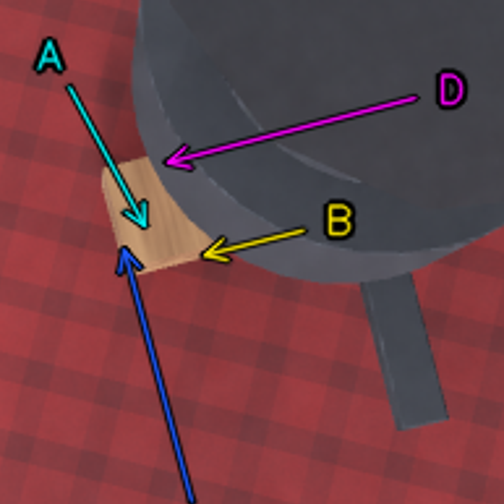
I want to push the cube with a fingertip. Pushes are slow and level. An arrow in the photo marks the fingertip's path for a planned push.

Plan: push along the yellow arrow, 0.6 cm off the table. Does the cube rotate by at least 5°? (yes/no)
yes
